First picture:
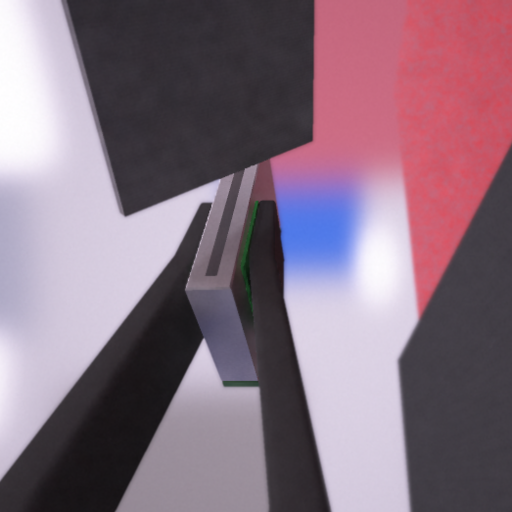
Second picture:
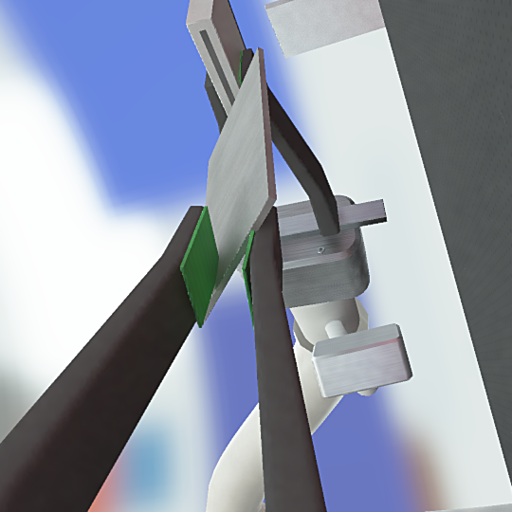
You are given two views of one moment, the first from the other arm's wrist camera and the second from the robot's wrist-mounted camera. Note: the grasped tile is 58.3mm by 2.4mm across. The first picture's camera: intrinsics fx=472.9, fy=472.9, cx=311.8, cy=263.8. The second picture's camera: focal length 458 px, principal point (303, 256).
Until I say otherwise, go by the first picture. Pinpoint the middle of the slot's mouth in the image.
(232, 196)
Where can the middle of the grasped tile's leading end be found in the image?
(229, 172)
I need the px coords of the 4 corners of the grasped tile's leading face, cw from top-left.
(120, 213), (307, 139), (312, 141), (125, 217)
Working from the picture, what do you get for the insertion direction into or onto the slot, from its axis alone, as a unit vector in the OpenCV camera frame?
[0.08, 0.71, 0.70]
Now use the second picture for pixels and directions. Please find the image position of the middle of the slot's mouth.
(229, 93)
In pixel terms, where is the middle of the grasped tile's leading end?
(233, 110)
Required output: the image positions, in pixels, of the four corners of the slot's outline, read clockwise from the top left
(199, 31), (205, 29), (253, 142), (248, 143)
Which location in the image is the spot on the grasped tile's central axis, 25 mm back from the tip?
(233, 141)
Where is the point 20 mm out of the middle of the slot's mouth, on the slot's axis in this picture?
(227, 122)
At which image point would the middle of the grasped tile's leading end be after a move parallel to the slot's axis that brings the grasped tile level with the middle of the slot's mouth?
(234, 96)
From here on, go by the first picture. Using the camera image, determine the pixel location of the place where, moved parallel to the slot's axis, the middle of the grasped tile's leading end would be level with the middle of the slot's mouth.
(236, 202)
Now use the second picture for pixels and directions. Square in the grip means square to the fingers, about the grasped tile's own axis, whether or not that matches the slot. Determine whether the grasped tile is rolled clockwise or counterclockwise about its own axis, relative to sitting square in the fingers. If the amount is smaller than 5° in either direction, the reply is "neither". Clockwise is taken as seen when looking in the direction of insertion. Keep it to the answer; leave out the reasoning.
Clockwise
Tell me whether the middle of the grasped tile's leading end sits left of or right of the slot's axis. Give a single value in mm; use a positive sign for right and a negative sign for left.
2.3
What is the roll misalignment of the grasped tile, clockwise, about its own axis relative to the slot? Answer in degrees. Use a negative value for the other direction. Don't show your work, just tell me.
41
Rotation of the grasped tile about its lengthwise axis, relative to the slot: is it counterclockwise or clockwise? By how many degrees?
41° clockwise
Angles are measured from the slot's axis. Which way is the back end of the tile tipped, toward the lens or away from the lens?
Toward the lens
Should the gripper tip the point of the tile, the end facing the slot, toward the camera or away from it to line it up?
Toward the camera
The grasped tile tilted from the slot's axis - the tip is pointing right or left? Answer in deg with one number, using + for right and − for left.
-1
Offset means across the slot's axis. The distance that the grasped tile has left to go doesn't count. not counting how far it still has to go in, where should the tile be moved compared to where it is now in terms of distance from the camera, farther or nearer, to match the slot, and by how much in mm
nearer, 1.5 mm
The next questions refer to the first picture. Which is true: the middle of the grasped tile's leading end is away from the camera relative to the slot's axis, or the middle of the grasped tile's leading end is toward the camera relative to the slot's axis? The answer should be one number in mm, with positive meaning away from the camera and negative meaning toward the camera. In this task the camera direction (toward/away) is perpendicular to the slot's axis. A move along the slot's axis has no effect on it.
-2.6
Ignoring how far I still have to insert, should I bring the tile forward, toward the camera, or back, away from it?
I should bring it back.
